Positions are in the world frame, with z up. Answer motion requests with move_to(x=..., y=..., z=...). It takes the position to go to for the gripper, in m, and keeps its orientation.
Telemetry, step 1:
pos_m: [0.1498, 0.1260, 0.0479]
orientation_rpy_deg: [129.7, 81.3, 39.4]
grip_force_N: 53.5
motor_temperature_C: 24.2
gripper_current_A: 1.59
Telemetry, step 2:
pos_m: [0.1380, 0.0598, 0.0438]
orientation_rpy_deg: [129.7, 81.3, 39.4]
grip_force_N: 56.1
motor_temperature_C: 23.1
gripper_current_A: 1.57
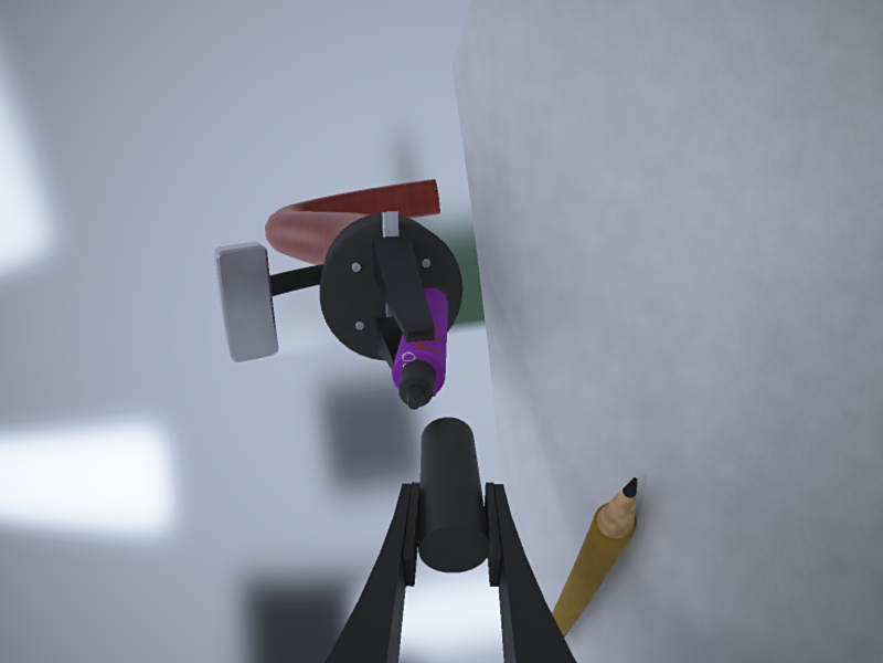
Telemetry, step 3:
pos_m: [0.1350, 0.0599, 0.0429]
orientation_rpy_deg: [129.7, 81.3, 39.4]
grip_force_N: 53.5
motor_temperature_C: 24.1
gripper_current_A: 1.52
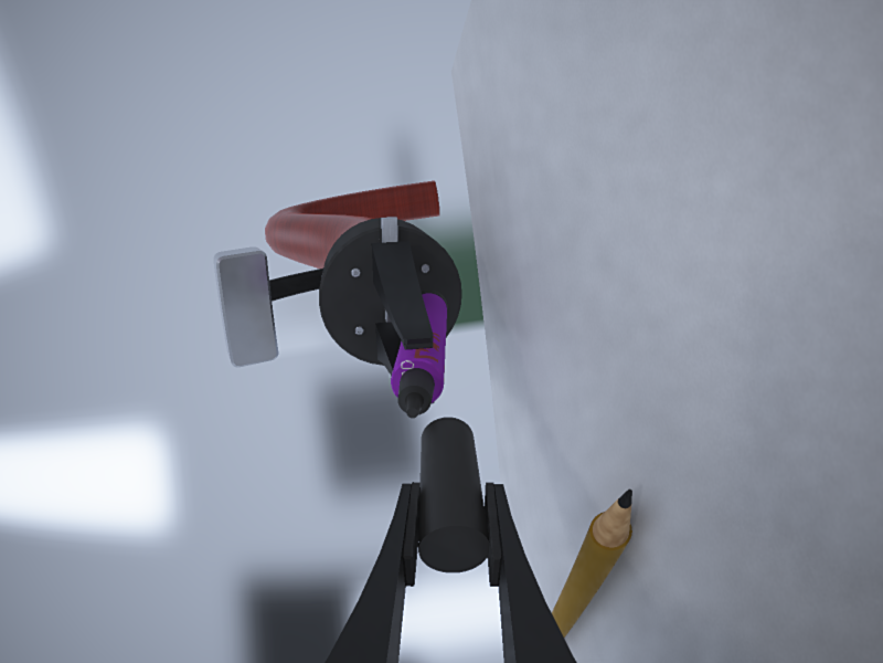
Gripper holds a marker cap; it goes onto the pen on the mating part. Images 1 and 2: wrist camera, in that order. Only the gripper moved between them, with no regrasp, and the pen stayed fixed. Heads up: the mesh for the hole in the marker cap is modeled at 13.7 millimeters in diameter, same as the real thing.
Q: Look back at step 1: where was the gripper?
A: [0.1498, 0.1260, 0.0479]
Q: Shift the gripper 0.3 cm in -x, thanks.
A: move_to(x=0.1320, y=0.0599, z=0.0429)
